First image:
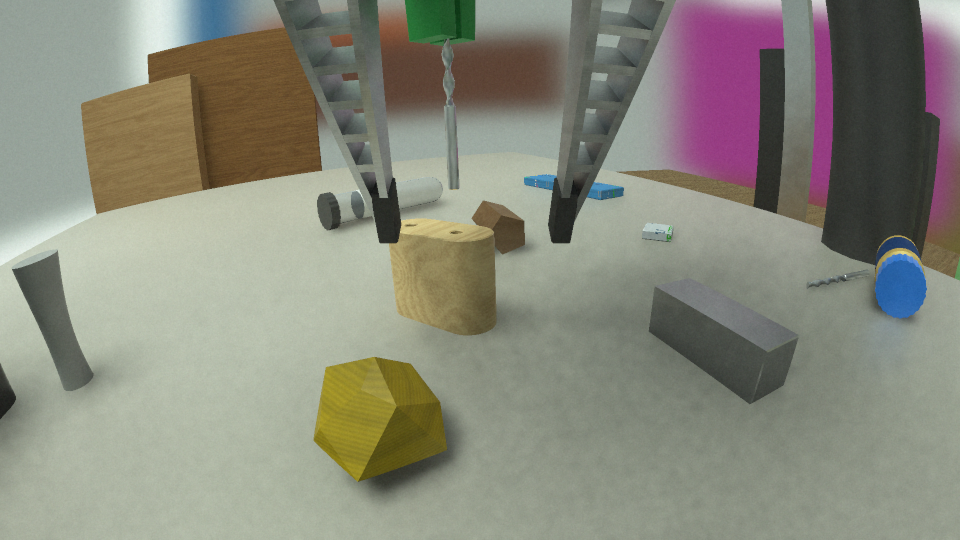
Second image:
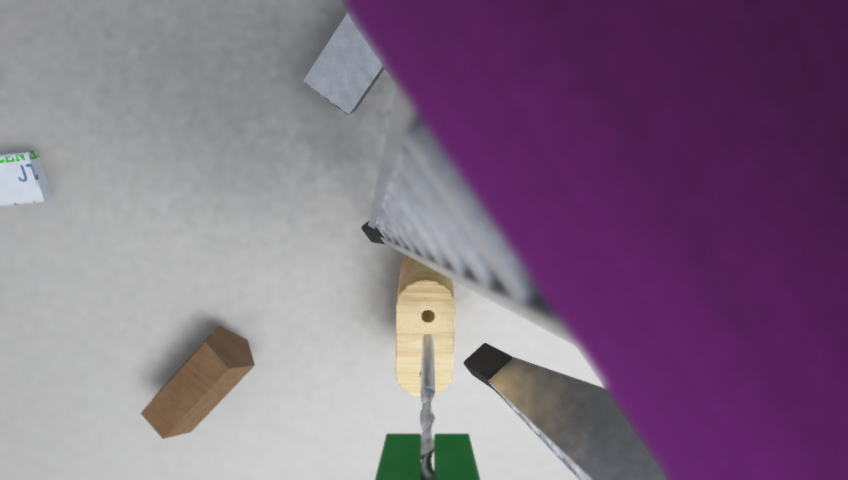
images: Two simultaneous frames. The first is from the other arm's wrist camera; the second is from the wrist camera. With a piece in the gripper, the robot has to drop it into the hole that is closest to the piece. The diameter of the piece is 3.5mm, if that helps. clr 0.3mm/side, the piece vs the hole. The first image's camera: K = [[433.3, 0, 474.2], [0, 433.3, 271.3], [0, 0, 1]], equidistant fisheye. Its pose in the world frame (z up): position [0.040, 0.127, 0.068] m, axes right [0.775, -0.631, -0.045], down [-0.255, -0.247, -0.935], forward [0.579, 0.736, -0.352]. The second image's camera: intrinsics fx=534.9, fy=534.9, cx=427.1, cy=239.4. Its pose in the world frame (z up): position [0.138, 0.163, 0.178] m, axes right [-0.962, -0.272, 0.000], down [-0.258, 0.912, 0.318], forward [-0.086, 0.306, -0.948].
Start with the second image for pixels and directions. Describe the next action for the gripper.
It's lined up and straight, so push it straight in.
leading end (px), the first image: [454, 189]
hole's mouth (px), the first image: [456, 231]
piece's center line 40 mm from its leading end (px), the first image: [447, 59]
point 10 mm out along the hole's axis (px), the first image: [454, 200]
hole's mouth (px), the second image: [427, 316]
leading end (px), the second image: [428, 338]
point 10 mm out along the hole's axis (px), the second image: [427, 332]
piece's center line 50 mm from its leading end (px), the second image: [427, 467]
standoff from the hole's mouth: 13.7 mm
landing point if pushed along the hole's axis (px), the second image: [428, 316]
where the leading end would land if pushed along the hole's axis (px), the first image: [456, 231]
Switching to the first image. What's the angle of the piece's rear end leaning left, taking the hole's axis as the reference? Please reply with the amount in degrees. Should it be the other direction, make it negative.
0
